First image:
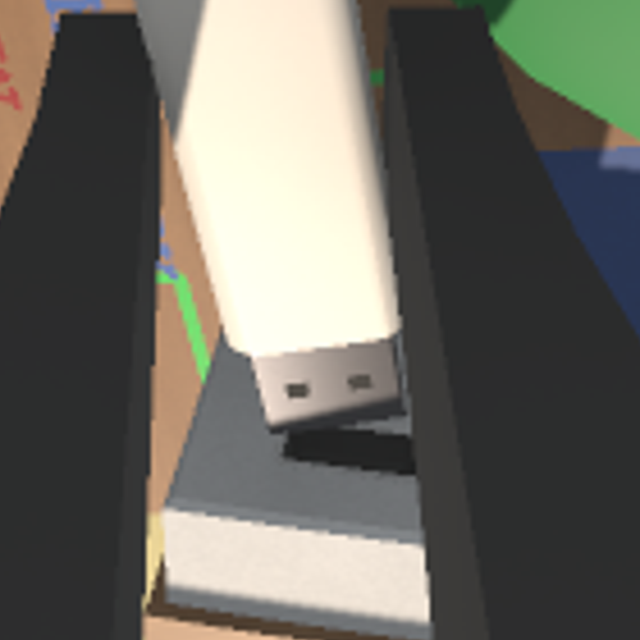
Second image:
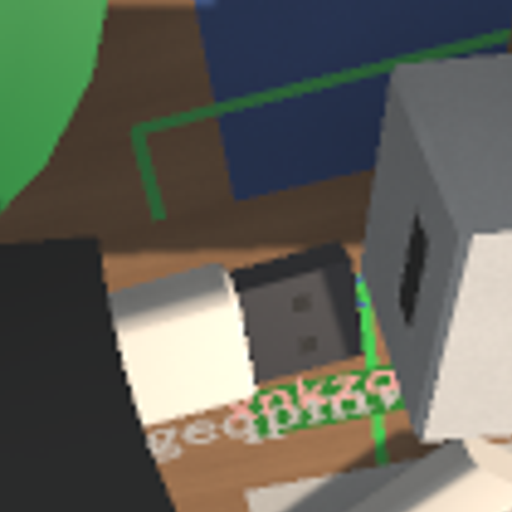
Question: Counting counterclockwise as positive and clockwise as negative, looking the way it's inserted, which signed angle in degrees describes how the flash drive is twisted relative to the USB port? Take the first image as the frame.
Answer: 12.2°
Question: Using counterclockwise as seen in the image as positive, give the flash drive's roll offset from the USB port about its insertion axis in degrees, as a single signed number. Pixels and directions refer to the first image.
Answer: 12.2
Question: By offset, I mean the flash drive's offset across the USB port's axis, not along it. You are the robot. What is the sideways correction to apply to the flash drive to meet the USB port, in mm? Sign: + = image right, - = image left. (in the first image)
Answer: +1.7 mm
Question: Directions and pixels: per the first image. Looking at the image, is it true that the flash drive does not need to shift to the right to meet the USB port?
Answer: No
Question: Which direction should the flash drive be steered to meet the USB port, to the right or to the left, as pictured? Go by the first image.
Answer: It should be steered to the right.
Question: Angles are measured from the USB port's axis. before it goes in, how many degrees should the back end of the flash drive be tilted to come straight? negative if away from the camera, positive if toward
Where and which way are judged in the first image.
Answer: -6.2°
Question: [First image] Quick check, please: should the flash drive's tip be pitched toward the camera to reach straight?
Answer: Yes
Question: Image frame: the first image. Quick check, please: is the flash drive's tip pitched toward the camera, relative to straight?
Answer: No
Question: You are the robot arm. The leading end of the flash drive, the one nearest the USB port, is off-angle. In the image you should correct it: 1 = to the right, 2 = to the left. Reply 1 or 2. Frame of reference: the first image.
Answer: 2
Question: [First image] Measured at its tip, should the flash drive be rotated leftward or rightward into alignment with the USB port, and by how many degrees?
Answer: Leftward, 9.3°
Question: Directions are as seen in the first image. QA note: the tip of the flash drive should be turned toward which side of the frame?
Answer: Left
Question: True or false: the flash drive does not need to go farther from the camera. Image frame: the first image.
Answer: False
